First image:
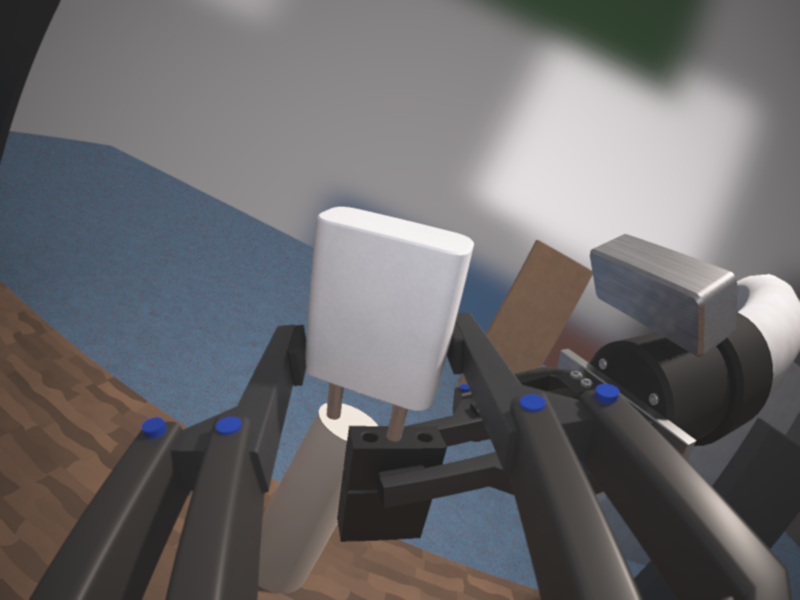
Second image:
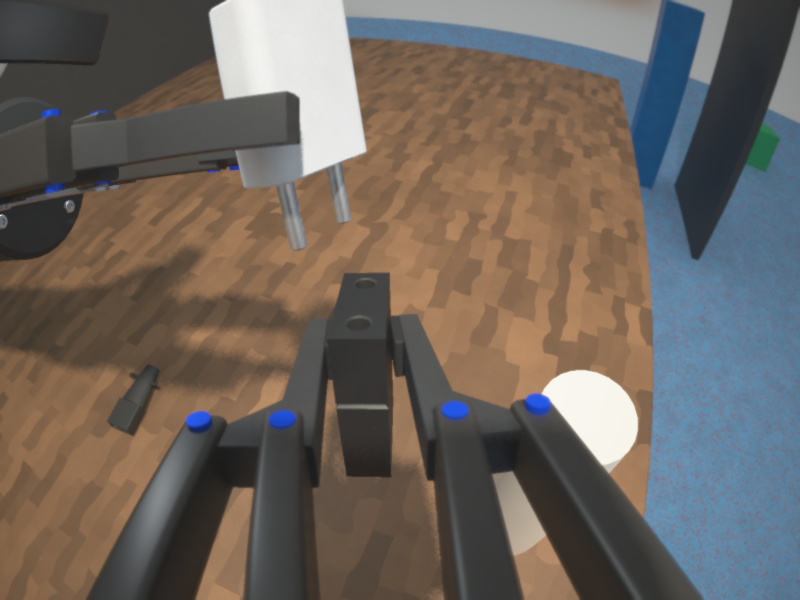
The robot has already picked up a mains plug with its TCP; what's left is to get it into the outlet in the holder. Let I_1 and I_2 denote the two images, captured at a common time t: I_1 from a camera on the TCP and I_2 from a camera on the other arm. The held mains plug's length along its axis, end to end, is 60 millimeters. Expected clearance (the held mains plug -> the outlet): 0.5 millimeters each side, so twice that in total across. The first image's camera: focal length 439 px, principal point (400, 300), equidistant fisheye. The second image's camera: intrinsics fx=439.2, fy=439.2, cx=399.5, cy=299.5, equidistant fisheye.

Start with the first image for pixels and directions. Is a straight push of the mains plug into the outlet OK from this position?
No. Tilt the mains plug's back end 7 degrees away from the viewer, pivoting on its leading end. Twist it 29 degrees anticlockwise, as seen from its back end. Shift the mains plug 11.1 mm to the right and 14.6 mm away from the viewer. Then push it straight in.
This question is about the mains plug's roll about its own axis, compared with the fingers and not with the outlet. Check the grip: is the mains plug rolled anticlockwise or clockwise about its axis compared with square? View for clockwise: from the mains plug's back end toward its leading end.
clockwise
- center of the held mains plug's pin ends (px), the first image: (363, 426)
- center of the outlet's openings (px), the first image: (397, 436)
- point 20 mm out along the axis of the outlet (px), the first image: (407, 386)
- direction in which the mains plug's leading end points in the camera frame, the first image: [-0.16, 0.89, 0.43]
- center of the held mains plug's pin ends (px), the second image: (322, 233)
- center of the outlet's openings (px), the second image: (362, 301)
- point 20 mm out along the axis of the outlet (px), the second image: (357, 222)
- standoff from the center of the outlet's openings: 11.9 mm
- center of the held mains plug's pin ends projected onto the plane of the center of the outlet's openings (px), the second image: (326, 274)
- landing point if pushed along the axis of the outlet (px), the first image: (358, 457)
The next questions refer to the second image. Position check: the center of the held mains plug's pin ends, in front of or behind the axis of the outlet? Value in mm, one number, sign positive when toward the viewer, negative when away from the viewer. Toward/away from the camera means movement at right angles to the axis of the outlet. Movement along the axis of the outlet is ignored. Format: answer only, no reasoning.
-16.3
